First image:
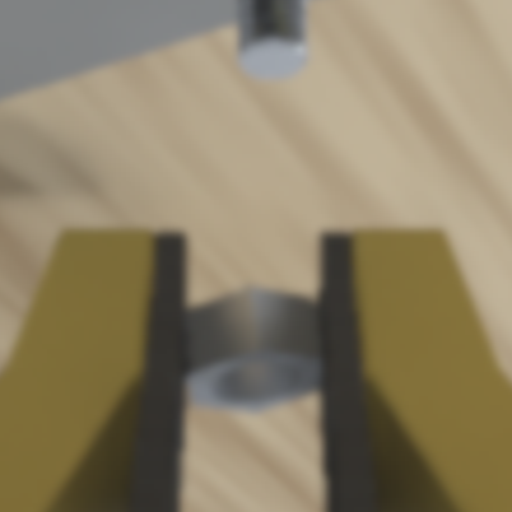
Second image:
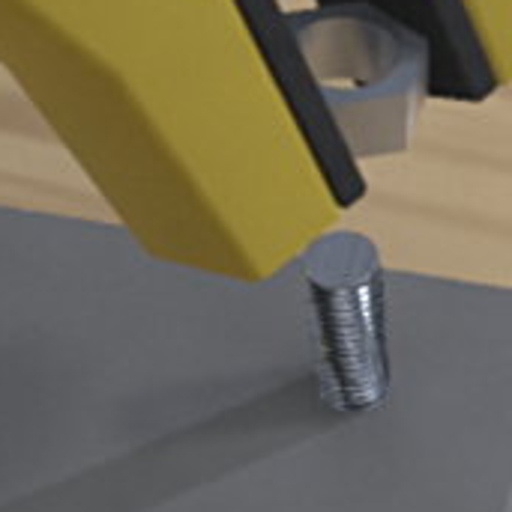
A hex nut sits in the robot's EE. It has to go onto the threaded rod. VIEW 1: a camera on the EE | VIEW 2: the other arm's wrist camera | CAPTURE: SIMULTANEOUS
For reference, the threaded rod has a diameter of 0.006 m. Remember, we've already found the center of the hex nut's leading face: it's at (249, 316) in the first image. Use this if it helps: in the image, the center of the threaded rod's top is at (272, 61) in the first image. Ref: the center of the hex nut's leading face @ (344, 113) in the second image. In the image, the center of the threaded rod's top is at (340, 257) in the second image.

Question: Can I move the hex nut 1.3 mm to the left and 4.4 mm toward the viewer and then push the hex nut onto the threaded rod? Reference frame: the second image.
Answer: No. That move goes the wrong way. Swing the hex nut's rear end 5° to the left and 4° toward the viewer, pivoting on its leading end. Move the hex nut 1.3 mm to the left and 4.4 mm away from the viewer. Then slide it straight on.
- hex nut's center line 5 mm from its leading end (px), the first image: (257, 381)
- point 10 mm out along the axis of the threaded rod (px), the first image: (273, 170)
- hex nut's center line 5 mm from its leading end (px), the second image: (345, 53)
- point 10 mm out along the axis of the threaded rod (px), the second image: (330, 167)
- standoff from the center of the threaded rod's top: 19.8 mm
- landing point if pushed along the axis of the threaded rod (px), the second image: (363, 301)
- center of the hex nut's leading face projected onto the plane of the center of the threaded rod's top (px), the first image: (249, 89)

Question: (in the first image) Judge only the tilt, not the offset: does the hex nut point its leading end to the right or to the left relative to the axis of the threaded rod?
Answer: left

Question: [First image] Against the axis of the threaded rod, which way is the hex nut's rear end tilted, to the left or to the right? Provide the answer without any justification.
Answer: right

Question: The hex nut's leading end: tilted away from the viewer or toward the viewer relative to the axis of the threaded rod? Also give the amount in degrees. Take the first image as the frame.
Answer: 0°
